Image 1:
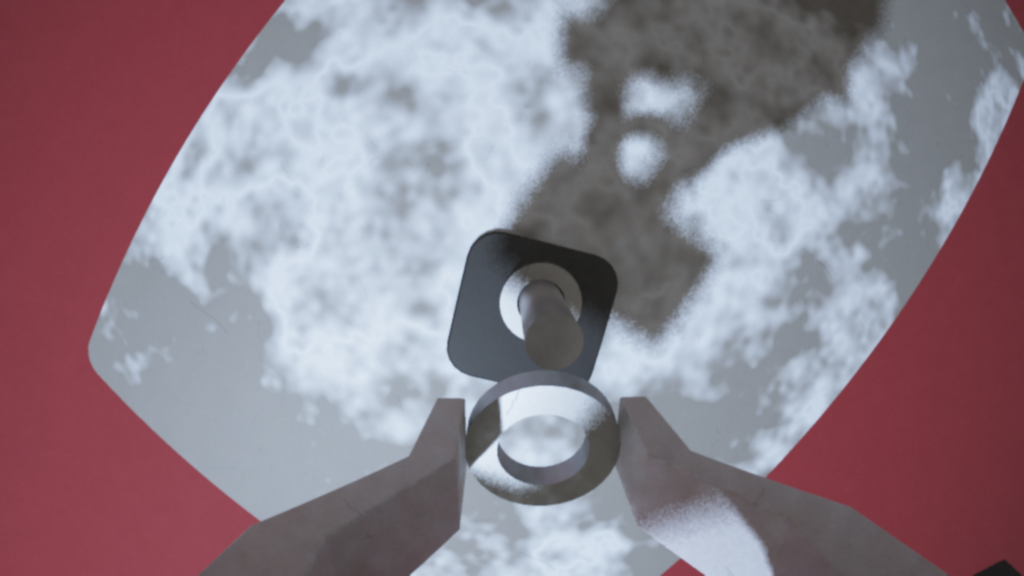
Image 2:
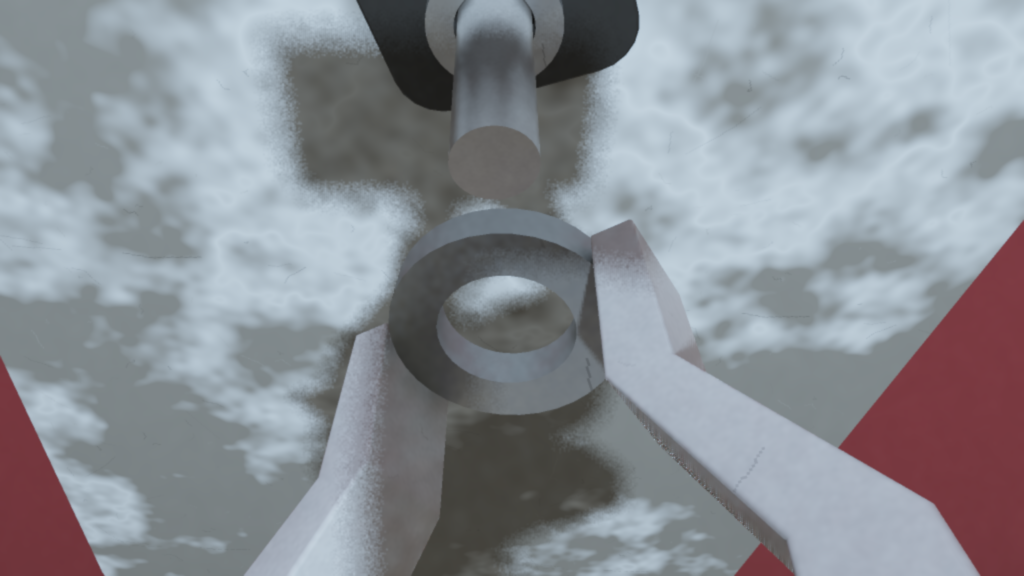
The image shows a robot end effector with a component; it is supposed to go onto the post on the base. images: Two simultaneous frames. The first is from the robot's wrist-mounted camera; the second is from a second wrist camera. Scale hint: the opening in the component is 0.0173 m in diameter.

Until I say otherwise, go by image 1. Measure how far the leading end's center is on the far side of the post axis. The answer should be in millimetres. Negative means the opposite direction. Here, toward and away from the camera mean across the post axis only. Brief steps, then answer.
Image 1: leading end at (541, 433), post at (554, 342)
Image 2: leading end at (509, 303), post at (494, 164)
Let g be the gap along the axis, d the offset away from image 1's camera, and s the offset to the right in image 1
s ≈ -7.6 mm
In image 1 it looks 16.3 mm out along the axis: 0.31 g + 0.95 d + 0.09 s = 16.3
In image 2 it looks 17.7 mm out along the axis: 0.61 g - 0.55 d + 0.57 s = 17.7
Solving: g = 40.4 mm, d = 4.7 mm
So: 4.7
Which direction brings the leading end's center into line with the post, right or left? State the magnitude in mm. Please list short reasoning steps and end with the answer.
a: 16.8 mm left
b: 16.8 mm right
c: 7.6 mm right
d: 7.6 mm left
Leading end at (541, 433), post at (554, 342)
Gap along the axis ≈ 40.1 mm
Pushed straight on, it lands at (530, 364)
Its miss has a component of 28.3 px left
Scale that way ≈ 3.74 px/mm
Offset = 28.3 / 3.74 = 7.6 mm
So: c
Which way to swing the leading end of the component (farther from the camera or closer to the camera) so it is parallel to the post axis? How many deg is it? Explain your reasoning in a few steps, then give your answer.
If it were straight, the component would be seen about 28° from end-on
It's seen about 37° from end-on
Its rear end leans 37 - 28 = 9° farther from the camera, so its leading end points closer to the camera
So: 9° farther
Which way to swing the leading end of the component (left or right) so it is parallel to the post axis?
Left
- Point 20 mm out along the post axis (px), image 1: (562, 367)
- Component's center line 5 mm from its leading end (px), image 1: (543, 449)
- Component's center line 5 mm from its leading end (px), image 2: (506, 328)
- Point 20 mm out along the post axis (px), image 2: (494, 245)
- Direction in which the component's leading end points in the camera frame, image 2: [0.05, -0.61, 0.79]
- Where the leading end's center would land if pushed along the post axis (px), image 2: (506, 121)
